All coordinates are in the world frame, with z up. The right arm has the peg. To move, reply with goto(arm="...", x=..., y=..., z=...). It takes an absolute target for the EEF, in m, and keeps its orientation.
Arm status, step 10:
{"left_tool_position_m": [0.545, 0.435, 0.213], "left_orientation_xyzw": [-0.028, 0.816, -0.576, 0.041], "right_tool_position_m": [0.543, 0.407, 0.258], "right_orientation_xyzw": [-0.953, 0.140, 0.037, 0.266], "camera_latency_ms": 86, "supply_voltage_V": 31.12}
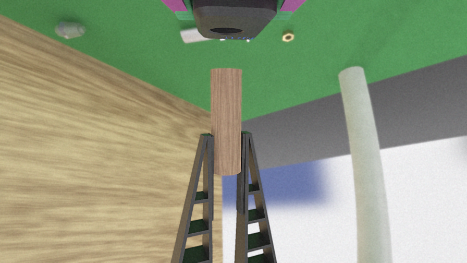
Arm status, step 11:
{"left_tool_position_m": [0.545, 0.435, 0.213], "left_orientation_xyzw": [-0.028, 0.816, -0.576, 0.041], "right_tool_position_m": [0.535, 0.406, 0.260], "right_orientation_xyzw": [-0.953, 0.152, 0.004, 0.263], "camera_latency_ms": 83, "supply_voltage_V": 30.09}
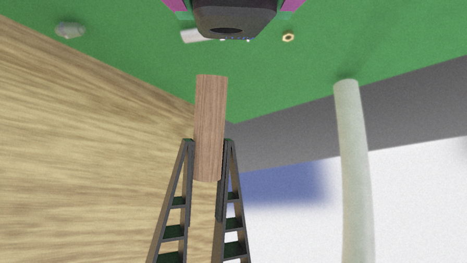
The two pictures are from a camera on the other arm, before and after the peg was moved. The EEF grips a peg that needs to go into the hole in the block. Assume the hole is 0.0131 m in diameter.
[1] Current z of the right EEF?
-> 0.260
